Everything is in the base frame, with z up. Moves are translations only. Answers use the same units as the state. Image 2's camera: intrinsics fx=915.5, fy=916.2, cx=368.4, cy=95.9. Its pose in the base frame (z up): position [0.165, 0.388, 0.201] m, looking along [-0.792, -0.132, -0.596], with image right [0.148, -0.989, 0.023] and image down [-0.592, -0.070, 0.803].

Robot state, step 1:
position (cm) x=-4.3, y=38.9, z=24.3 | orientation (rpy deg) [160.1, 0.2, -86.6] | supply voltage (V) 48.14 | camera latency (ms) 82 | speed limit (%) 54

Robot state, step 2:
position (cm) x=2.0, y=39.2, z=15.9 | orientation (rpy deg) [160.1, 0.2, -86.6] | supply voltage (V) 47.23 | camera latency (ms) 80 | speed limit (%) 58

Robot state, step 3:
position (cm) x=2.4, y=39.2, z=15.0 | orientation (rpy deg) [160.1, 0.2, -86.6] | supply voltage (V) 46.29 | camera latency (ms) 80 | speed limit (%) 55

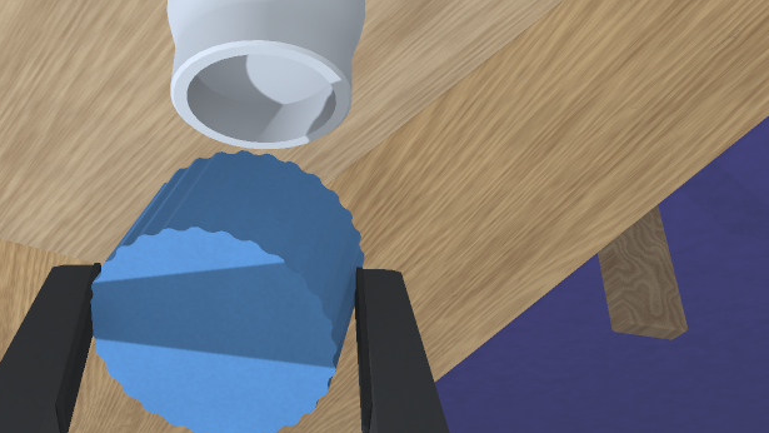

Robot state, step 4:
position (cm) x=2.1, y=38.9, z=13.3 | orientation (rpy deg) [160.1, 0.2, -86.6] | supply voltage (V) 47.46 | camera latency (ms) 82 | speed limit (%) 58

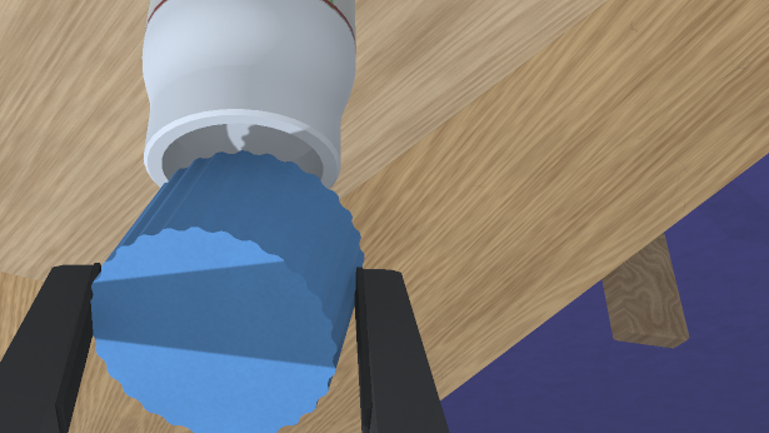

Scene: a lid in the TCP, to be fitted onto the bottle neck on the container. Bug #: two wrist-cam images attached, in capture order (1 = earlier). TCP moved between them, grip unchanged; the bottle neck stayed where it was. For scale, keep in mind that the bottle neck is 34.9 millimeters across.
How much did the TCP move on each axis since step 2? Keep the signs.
x=0.1, y=-0.3, z=-2.6

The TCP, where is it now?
x=2.1, y=38.9, z=13.3

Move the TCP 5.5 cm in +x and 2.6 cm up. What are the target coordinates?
x=7.6, y=38.9, z=15.9

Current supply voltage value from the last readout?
47.46 V
